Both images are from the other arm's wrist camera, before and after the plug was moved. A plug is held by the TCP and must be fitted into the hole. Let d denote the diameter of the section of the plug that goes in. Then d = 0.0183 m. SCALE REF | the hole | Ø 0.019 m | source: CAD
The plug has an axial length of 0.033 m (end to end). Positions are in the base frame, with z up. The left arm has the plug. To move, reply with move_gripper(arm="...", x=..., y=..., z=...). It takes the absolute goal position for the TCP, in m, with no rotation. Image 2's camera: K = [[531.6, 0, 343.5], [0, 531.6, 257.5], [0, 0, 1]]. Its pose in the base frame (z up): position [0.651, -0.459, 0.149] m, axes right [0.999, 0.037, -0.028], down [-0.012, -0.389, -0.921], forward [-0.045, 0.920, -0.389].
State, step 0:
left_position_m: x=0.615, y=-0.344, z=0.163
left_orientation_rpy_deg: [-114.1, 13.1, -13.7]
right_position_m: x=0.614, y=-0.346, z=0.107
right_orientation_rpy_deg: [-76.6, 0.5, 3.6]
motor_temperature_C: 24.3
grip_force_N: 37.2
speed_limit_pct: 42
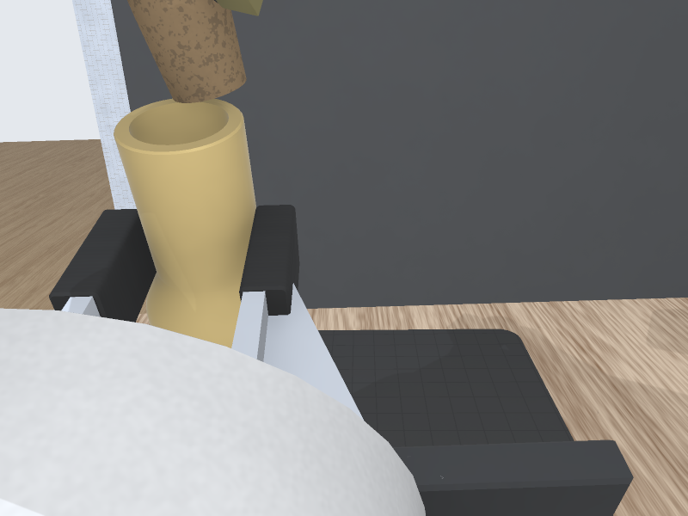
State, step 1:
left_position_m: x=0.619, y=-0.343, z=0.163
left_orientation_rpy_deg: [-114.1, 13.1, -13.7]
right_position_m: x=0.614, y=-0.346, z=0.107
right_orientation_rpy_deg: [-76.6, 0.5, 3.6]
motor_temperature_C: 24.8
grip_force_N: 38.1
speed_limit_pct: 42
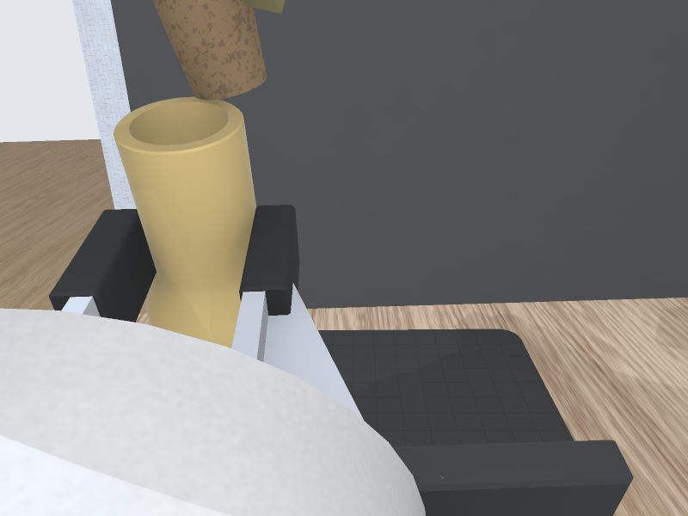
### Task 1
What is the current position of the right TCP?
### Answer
x=0.614, y=-0.346, z=0.107

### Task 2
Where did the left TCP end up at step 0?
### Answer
x=0.615, y=-0.344, z=0.163
